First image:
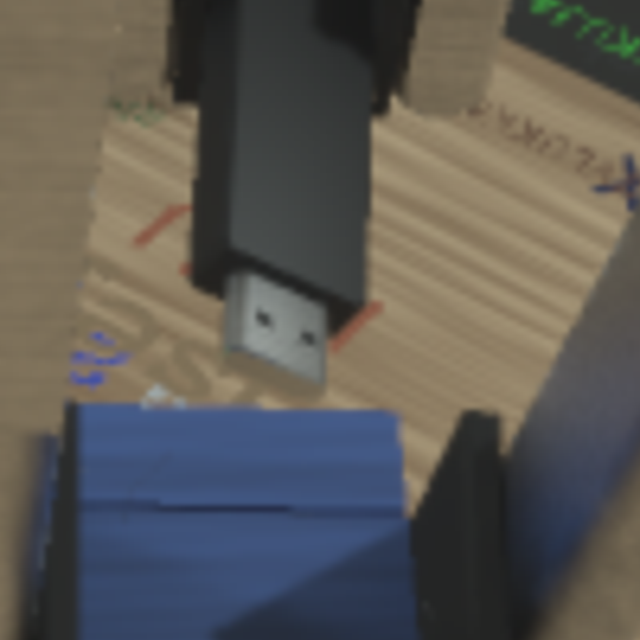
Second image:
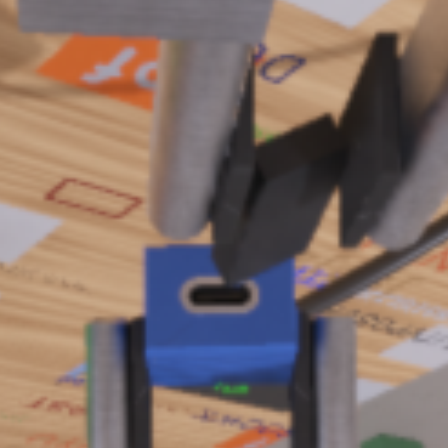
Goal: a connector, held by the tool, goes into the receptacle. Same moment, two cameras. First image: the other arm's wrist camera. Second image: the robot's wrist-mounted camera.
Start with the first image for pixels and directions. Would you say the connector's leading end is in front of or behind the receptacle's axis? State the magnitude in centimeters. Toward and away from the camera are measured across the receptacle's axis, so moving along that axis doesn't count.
Behind, 0.15 cm
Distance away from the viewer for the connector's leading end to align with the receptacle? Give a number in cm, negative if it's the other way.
-0.15
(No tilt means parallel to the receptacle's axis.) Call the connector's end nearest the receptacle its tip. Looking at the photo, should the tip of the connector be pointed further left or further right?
It should be pointed further right.
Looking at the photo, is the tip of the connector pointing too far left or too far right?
It's pointing too far left.
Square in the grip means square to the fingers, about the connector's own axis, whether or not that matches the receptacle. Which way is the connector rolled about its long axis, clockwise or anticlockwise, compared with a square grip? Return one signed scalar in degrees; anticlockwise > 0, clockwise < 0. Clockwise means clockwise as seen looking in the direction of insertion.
+28
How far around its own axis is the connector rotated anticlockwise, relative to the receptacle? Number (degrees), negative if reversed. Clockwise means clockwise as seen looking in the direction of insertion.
+25
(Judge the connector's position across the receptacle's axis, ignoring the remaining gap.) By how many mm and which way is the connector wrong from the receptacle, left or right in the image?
4.2 mm right
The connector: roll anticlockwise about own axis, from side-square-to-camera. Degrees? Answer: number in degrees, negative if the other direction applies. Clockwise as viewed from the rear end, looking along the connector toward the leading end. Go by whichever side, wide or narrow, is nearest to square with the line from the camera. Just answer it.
+32
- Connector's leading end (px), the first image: [273, 376]
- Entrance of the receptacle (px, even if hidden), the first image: [216, 479]
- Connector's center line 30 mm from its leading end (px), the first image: [288, 54]
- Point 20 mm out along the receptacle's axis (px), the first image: [205, 247]
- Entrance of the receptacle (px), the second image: [219, 295]
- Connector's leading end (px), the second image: [252, 269]
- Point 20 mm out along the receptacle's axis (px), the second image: [220, 251]
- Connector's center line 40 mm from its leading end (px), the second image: [294, 158]
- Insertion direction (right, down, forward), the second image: [0.04, 0.22, 0.97]
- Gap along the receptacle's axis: 0.94 cm
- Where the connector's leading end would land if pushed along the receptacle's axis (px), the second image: [250, 289]
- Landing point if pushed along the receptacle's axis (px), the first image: [280, 488]
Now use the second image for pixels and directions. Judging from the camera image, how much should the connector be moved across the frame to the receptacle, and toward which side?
4.3 mm toward the left
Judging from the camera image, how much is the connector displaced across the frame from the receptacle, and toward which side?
4.3 mm toward the right
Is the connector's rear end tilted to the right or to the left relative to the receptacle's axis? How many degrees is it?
Right, 5°
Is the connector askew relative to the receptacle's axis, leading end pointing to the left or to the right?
Left
